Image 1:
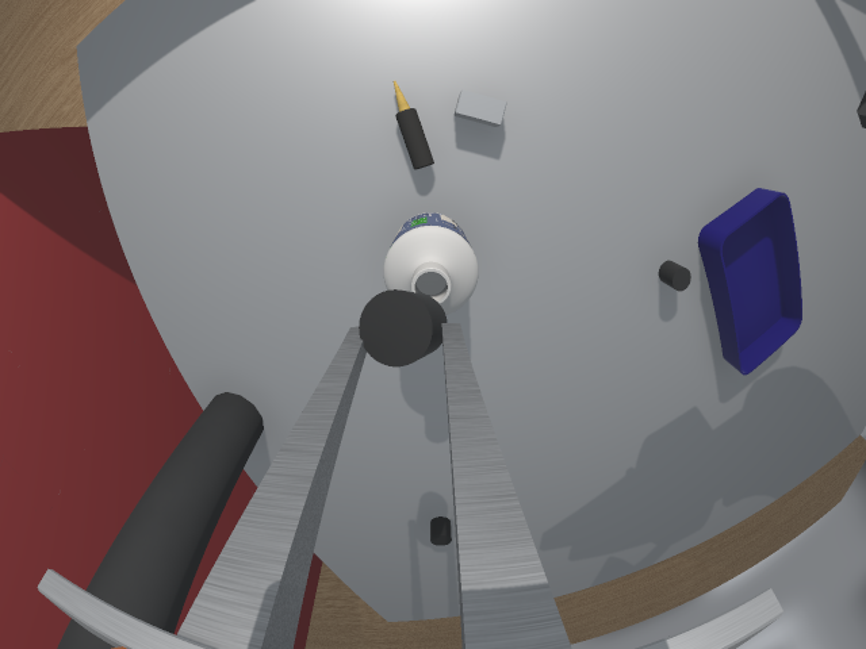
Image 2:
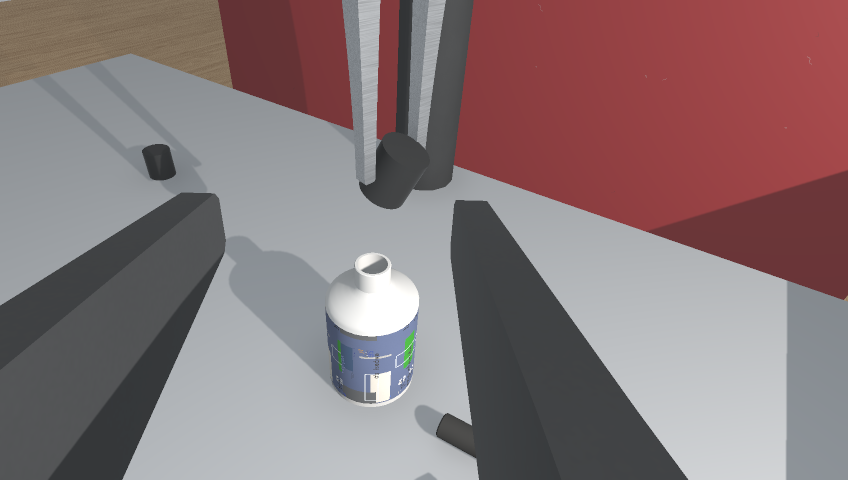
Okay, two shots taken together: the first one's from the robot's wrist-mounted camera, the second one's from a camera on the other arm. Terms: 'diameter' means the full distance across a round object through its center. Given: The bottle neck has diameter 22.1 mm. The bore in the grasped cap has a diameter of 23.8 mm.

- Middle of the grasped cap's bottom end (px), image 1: (416, 325)
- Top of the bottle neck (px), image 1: (431, 287)
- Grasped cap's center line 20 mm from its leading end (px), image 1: (402, 327)
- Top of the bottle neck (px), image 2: (372, 263)
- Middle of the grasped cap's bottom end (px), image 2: (381, 191)
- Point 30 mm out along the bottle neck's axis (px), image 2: (373, 223)
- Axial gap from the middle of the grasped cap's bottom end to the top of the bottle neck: 48 mm
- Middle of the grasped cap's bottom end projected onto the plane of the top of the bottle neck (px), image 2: (380, 258)
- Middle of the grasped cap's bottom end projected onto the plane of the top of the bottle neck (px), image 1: (419, 289)

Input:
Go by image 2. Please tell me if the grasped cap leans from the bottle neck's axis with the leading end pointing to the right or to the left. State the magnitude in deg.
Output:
23 degrees left

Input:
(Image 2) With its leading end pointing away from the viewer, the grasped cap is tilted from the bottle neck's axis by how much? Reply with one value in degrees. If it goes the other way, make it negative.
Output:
9

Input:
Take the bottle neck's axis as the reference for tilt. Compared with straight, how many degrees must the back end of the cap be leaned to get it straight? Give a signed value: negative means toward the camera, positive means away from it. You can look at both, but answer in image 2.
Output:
+9°

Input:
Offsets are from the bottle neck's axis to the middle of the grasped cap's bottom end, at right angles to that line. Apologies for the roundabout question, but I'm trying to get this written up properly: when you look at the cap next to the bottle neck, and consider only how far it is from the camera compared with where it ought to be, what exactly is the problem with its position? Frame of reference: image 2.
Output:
It's too far from the camera

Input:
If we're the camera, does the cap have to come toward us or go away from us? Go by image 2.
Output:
toward us

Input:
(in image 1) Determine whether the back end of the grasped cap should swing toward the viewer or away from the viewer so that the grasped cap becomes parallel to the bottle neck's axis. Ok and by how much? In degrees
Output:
21 degrees away
